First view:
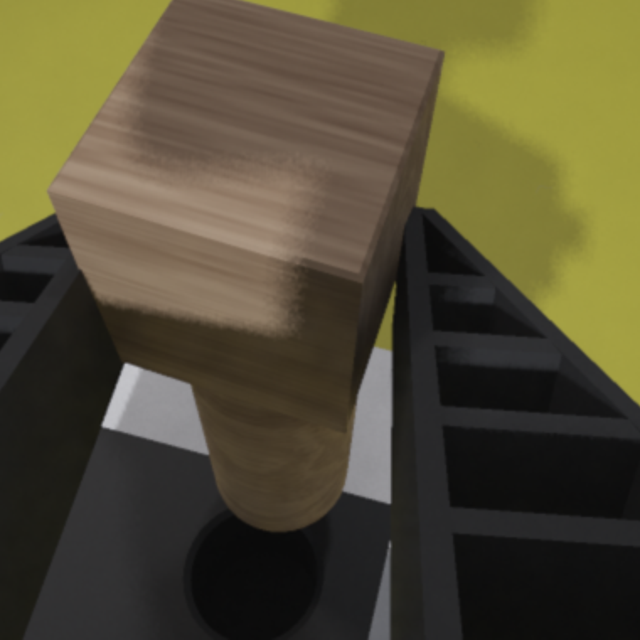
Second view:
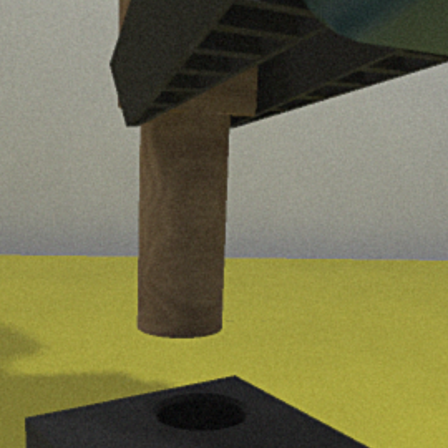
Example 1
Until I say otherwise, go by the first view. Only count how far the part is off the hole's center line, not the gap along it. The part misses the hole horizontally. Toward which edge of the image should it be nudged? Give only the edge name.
left

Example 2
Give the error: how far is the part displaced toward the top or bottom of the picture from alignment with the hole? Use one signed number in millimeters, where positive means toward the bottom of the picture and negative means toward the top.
-15.3 mm
